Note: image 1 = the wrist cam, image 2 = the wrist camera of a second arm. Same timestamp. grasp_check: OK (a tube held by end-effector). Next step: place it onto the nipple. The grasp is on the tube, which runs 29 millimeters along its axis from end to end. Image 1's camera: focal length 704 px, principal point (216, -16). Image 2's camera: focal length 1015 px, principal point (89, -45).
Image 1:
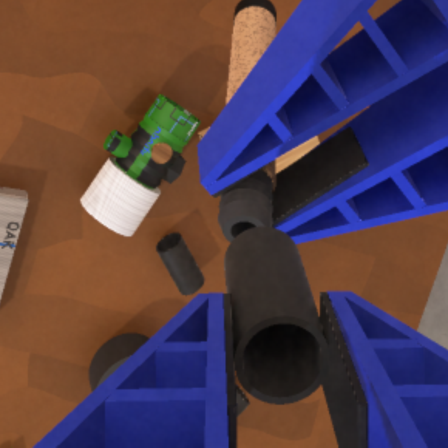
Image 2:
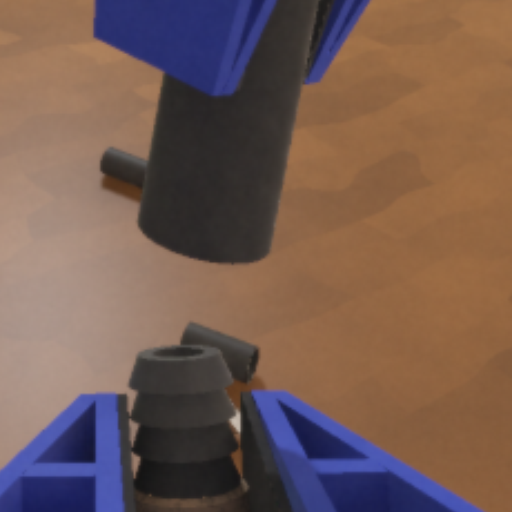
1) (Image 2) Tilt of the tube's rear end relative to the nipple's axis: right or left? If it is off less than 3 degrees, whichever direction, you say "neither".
Right
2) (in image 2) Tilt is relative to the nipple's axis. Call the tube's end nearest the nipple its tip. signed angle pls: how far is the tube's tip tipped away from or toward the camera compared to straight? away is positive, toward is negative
+17°
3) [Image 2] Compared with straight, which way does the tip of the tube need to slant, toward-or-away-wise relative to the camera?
Toward the camera
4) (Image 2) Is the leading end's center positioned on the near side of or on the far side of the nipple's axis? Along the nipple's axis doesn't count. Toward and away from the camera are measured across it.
Near side
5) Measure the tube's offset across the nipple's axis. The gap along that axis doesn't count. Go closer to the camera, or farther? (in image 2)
Farther.
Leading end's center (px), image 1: (262, 261)
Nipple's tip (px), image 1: (244, 231)
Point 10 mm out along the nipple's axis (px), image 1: (242, 270)
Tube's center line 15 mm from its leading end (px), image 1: (271, 307)
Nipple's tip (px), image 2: (178, 352)
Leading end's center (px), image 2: (203, 236)
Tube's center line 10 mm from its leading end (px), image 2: (219, 148)
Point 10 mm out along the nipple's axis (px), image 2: (172, 261)
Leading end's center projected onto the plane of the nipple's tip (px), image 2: (212, 362)
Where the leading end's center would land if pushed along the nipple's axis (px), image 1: (263, 210)
